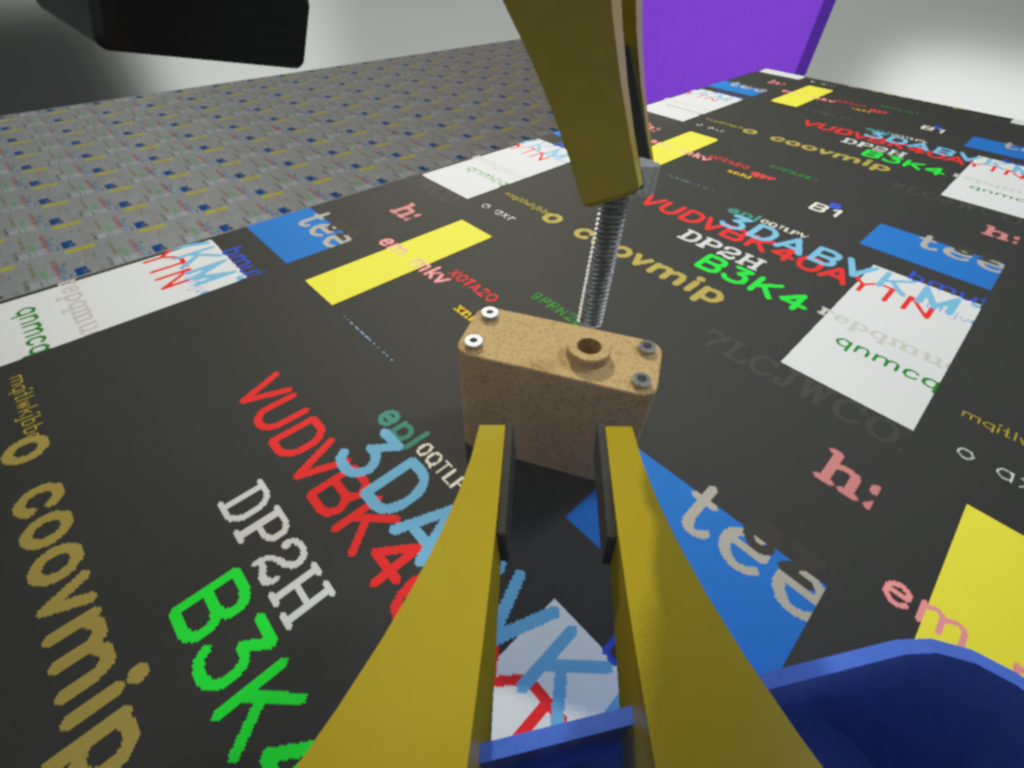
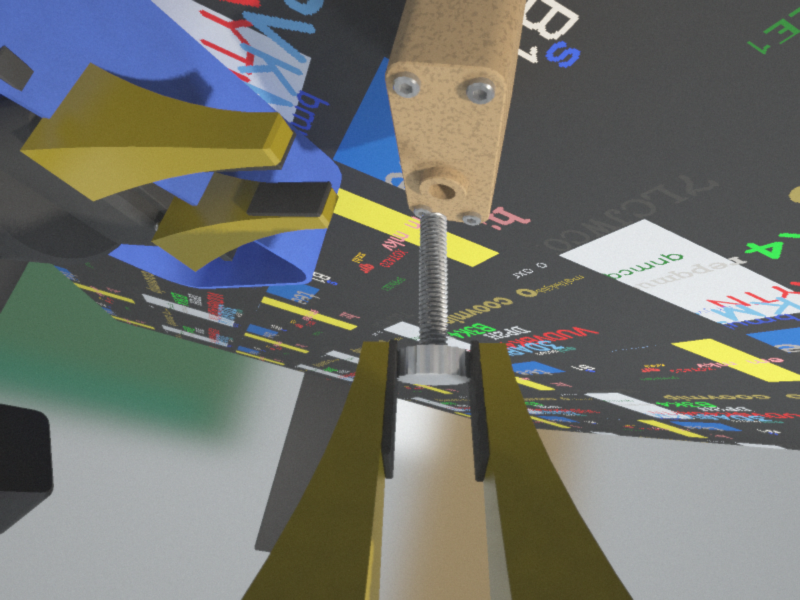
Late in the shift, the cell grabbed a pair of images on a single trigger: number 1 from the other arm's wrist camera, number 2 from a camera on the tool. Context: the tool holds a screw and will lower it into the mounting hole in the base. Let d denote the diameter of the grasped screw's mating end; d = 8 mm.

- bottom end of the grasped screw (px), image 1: (589, 322)
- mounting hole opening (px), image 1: (589, 346)
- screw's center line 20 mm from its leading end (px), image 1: (602, 261)
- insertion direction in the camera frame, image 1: [-0.03, 0.70, 0.72]
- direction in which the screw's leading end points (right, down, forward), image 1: [-0.09, 0.82, 0.57]
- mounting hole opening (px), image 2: (441, 192)
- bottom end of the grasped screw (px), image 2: (433, 218)
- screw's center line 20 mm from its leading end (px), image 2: (433, 282)
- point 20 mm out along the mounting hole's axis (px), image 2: (428, 251)
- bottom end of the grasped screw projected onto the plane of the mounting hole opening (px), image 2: (439, 189)
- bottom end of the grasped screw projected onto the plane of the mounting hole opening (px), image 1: (585, 346)
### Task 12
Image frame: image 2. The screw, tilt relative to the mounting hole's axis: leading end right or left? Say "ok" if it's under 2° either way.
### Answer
left
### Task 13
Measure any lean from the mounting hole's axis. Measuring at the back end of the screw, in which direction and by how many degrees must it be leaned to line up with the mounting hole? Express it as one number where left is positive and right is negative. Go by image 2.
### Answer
+11°
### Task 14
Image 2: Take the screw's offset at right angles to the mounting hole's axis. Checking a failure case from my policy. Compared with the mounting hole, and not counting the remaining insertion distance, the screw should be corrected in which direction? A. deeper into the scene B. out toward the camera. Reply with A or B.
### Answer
A
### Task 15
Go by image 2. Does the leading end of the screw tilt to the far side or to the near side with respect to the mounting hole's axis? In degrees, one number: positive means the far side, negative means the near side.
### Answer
2
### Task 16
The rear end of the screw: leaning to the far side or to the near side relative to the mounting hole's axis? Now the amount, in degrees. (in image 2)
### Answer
near side, 2°
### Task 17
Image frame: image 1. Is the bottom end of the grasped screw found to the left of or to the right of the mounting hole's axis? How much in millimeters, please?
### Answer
left, 1.3 mm
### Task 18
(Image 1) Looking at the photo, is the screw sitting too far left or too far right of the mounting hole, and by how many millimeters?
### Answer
Too far left, 1.3 mm
